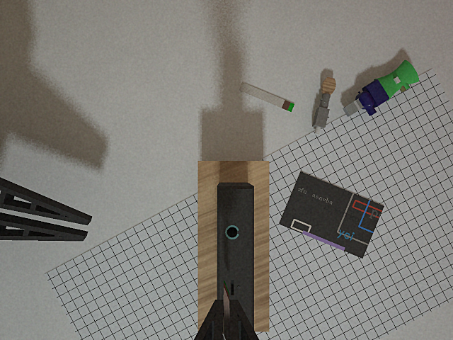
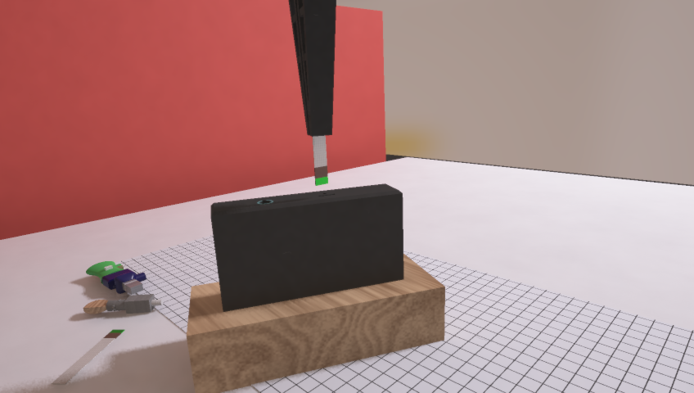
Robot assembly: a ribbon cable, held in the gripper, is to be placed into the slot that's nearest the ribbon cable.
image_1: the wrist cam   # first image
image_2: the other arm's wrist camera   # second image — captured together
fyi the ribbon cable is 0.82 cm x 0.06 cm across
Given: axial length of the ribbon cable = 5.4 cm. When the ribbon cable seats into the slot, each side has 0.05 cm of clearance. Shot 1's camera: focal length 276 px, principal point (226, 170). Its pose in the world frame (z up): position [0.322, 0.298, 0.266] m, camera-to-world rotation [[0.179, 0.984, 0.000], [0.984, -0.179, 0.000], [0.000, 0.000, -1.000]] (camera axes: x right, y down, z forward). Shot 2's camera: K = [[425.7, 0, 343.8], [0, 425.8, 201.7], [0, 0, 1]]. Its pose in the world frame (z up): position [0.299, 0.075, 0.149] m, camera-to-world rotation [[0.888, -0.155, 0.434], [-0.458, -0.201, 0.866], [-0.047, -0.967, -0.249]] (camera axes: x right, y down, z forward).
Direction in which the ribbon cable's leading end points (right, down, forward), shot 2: [0.05, 0.97, 0.25]
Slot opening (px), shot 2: (326, 195)
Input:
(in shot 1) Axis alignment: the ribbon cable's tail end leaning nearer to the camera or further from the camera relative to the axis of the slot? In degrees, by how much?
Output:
0.0 degrees
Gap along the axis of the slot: 7.1 mm
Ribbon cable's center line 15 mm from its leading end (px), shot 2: (320, 157)
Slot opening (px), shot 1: (232, 287)
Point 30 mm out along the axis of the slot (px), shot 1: (233, 312)
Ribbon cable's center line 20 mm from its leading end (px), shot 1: (226, 303)
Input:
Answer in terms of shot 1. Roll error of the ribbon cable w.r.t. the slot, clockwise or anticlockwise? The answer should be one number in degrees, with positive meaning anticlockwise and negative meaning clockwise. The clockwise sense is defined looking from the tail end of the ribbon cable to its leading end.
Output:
20.3
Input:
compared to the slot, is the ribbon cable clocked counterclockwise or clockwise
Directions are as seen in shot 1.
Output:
counterclockwise
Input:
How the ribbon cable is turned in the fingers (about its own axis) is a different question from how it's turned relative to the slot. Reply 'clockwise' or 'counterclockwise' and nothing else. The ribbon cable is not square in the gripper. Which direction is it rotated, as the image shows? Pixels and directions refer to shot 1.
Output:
counterclockwise
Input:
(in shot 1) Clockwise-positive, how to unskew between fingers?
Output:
+20.3°
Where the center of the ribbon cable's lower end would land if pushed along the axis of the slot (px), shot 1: (226, 282)
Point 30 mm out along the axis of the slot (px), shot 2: (323, 141)
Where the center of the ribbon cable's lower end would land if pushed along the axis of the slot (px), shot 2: (322, 197)
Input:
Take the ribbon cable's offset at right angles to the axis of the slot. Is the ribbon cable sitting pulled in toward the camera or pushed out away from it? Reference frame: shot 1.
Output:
Pulled in toward the camera, 3.4 mm.
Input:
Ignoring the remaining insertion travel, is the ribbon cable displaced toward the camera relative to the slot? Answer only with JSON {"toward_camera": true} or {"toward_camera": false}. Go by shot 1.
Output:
{"toward_camera": true}
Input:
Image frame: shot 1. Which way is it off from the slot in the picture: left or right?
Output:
Left
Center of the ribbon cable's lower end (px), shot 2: (321, 184)
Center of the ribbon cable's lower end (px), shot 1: (226, 287)
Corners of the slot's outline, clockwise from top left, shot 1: (230, 280), (233, 280), (233, 294), (230, 294)
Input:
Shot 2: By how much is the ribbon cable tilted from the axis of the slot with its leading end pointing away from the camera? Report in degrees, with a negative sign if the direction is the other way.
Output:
0.0
